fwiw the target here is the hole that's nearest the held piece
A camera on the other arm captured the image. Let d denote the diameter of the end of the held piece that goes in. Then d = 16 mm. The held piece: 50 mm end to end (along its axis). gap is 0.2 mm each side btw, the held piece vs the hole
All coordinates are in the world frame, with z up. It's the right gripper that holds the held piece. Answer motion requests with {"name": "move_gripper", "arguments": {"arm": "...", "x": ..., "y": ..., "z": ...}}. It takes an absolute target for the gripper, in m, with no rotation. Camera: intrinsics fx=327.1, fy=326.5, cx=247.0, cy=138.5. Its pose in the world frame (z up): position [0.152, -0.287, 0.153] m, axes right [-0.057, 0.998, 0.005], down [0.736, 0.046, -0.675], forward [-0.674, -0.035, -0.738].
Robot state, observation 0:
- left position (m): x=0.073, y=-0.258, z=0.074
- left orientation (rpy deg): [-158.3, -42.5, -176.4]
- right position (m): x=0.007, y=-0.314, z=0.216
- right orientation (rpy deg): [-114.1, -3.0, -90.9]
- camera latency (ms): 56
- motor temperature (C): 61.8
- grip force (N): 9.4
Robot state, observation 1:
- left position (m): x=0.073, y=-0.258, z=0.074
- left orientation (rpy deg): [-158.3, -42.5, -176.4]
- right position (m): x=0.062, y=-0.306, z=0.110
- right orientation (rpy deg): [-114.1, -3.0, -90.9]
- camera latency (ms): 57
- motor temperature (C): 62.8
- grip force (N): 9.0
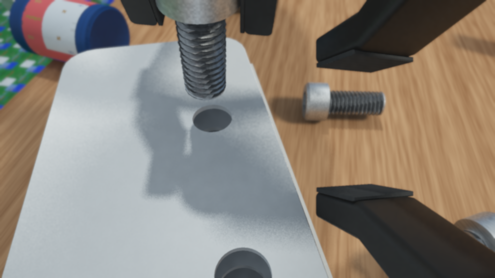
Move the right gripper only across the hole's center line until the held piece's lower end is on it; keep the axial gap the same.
{"name": "move_gripper", "arguments": {"arm": "right", "x": 0.063, "y": -0.305, "z": 0.110}}
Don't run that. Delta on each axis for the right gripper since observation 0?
x=0.055, y=0.008, z=-0.106
